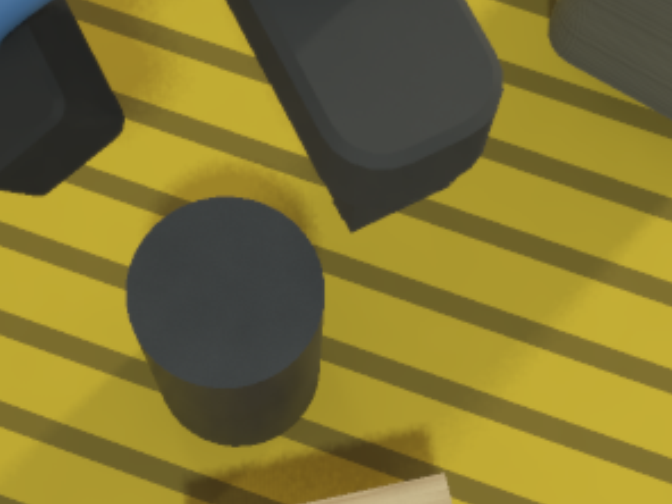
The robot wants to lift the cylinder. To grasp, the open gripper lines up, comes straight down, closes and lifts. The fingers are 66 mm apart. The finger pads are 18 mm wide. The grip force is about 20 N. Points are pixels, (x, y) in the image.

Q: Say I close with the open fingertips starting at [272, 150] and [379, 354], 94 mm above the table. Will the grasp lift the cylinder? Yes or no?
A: No
